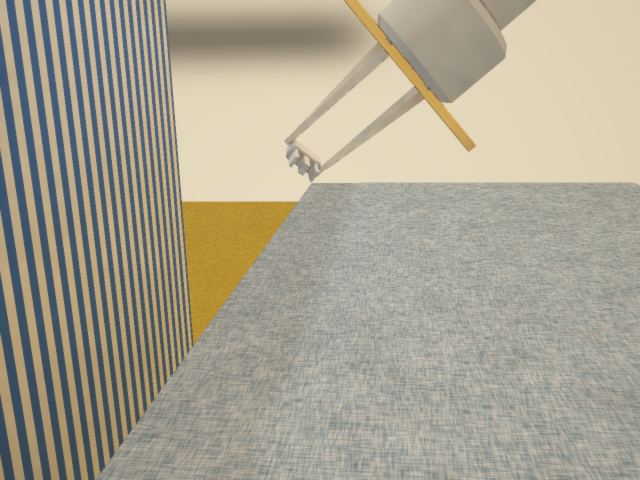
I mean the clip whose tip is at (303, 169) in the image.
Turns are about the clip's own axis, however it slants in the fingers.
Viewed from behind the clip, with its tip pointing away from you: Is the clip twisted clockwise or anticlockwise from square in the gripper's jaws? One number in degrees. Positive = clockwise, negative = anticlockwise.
12

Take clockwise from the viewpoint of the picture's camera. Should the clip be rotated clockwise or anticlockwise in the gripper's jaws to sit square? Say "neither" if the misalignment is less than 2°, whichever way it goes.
clockwise
